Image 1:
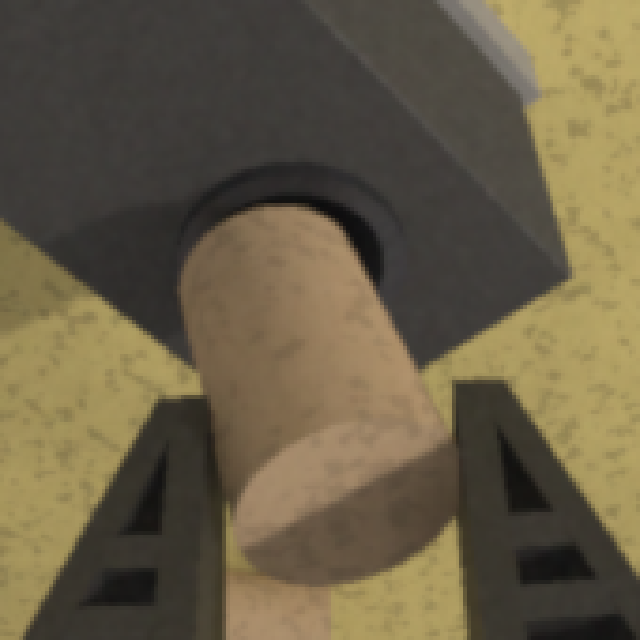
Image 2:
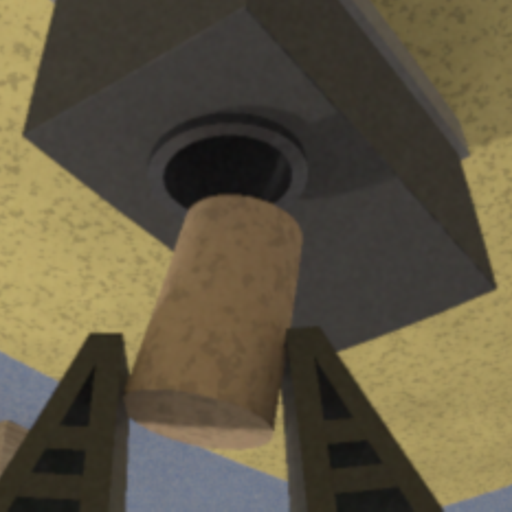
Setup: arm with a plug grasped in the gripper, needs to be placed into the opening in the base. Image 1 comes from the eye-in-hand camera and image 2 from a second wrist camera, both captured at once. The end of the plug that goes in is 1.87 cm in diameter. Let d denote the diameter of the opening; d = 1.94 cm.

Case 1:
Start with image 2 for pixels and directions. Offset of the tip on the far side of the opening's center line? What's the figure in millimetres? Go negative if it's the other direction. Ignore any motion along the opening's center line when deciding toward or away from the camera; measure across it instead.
4.4
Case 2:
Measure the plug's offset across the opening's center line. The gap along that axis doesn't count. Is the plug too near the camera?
No
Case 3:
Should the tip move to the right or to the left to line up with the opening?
left
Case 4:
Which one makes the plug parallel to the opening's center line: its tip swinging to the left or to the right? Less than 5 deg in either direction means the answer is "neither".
left
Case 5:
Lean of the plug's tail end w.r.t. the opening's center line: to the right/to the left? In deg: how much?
left, 12.4 deg
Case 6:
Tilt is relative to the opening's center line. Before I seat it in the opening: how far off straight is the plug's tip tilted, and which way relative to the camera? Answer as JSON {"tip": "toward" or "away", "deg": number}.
{"tip": "toward", "deg": 1.6}
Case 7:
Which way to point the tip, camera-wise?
Away from the camera.
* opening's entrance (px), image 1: [291, 267]
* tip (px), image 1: [267, 280]
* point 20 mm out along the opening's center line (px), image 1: [298, 406]
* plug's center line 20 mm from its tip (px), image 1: [318, 418]
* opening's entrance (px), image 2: [227, 179]
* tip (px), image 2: [243, 231]
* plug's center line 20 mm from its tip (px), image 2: [214, 349]
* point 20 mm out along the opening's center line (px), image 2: [229, 291]
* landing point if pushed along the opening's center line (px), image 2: [242, 196]
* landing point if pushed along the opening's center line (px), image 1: [266, 237]
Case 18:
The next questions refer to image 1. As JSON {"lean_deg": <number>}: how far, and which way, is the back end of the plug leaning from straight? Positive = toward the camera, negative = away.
{"lean_deg": 2.7}
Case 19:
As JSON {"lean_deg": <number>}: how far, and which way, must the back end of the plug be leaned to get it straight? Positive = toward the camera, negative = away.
{"lean_deg": -2.7}
